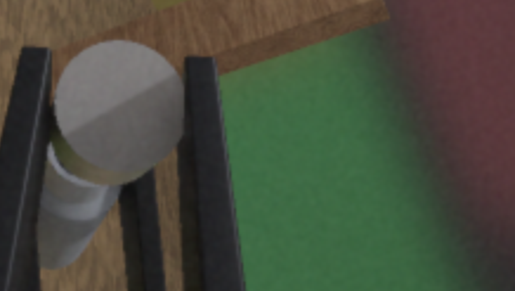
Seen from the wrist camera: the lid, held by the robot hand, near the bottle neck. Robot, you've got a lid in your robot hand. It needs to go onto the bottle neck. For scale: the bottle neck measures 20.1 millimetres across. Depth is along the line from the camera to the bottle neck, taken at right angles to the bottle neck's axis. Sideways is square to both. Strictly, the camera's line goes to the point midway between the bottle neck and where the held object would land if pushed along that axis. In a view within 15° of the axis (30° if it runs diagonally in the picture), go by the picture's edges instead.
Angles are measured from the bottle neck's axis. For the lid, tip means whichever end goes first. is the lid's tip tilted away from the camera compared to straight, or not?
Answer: yes

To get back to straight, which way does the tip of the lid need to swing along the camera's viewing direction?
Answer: Toward the camera

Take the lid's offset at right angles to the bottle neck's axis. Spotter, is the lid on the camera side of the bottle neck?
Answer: Yes

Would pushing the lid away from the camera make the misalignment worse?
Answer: No

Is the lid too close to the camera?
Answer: Yes.
